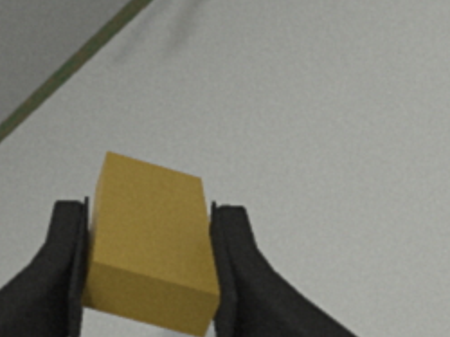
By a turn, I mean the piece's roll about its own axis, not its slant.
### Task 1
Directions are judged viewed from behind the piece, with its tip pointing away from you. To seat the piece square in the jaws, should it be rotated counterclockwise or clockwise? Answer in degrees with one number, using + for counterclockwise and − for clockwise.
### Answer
15
